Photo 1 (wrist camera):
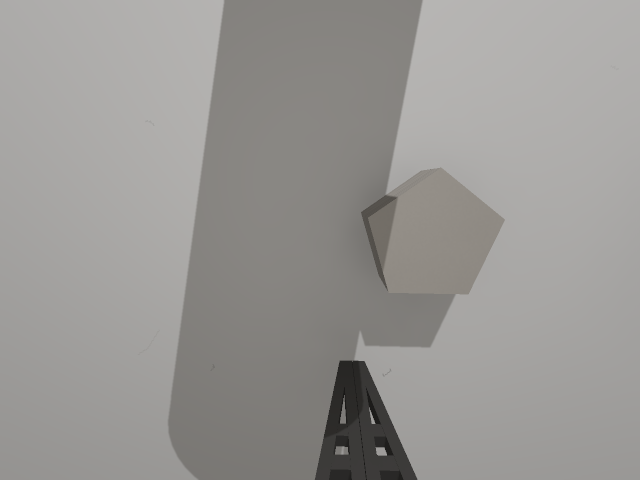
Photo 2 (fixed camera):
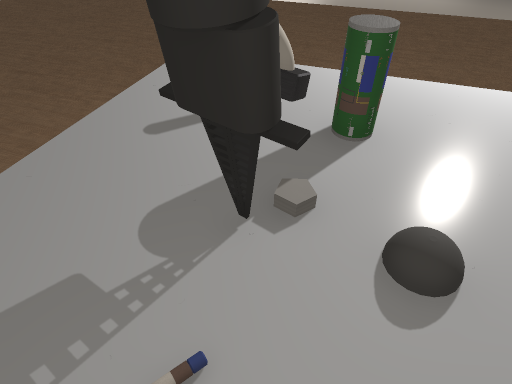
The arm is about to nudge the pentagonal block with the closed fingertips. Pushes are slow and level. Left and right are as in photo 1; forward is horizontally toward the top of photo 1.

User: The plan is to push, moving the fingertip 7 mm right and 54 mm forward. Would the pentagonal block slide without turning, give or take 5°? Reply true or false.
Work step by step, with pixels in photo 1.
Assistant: The push goes from [351, 365] to [377, 226].
In photo 1, it goes mostly up.
The center of mass is at [424, 235].
The push's line passes left of the center of mass.
Pushing up, left of the center of mass, turns it clockwise.
Answer: false

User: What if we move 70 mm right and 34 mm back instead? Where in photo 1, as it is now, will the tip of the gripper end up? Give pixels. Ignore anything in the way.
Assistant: [521, 441]

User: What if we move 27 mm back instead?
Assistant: [350, 424]

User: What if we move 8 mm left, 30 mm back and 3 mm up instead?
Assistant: [329, 434]
